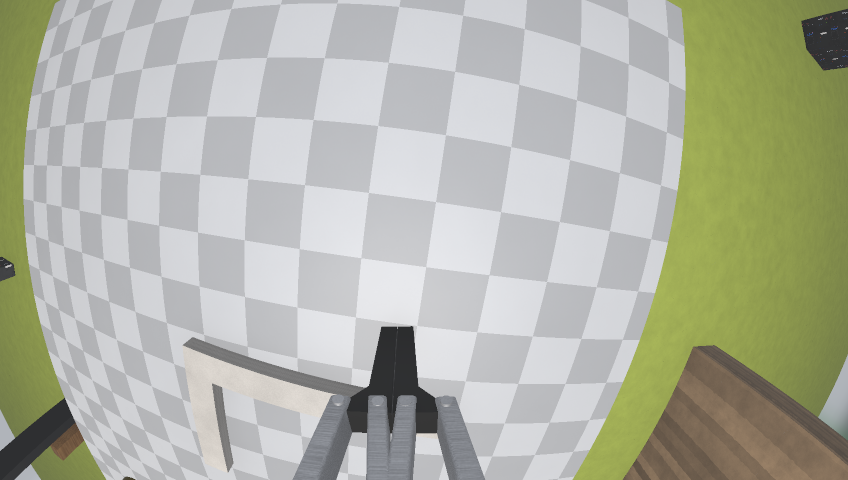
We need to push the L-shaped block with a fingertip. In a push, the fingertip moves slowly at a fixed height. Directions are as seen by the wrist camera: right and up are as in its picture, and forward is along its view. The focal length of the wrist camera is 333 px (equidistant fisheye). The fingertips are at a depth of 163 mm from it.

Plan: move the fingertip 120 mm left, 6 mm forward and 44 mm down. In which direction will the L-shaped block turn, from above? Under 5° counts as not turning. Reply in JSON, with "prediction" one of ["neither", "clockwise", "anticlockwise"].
{"prediction": "anticlockwise"}

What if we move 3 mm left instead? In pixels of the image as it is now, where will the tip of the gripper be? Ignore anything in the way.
[392, 337]

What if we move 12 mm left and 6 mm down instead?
[375, 348]
